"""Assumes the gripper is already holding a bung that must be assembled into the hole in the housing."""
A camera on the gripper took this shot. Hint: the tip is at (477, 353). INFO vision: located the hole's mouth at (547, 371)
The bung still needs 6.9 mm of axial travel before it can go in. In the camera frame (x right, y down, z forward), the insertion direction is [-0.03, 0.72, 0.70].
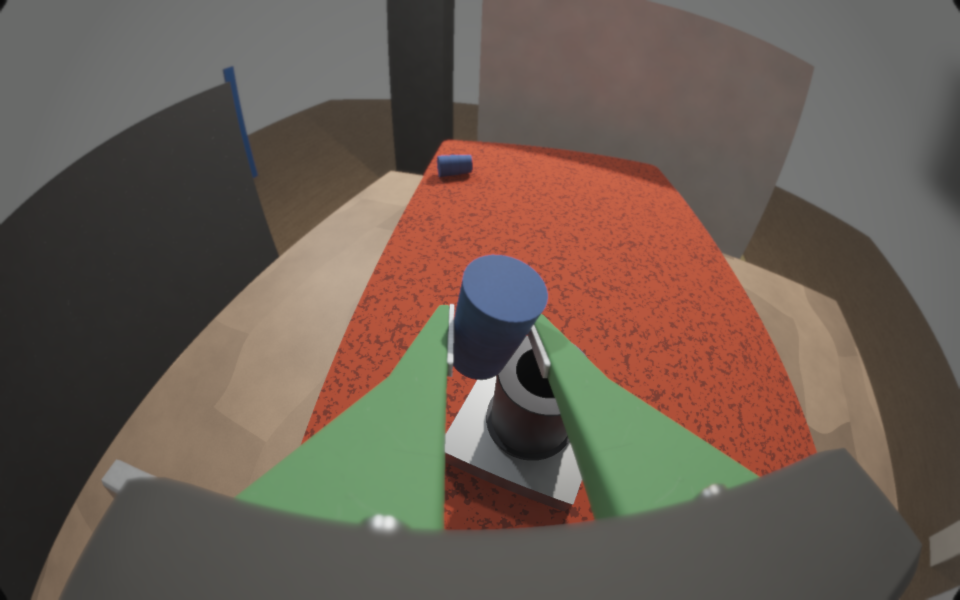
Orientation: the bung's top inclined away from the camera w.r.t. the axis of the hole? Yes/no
No
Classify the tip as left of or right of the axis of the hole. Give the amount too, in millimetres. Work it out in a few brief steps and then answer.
Tip at (477, 353), hole at (547, 371)
Gap along the axis ≈ 6.9 mm
Pushed straight in, it lands at (476, 365)
Its miss has a component of 70.2 px left
Scale that way ≈ 2.94 px/mm
Offset = 70.2 / 2.94 = 23.9 mm
Answer: Left, 23.9 mm
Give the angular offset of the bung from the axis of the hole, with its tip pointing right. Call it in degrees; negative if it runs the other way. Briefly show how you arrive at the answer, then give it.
Tip at (477, 353)
30 mm back along its center line: (502, 294)
If it were straight, that would be at (480, 284)
The difference has a component of 23.4 px right
At about 3.83 px/mm, that's 23.4 / 3.83 = 6.1 mm
Its top leans asin(6.1 / 30) = 12° that way, so its tip points left
Answer: -12
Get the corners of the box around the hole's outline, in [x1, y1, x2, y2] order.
[515, 346, 577, 398]
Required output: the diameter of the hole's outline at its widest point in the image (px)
62 px
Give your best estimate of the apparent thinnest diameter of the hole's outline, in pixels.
51 px
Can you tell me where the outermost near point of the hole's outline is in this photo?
(544, 398)
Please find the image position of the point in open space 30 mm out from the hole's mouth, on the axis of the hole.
(566, 310)
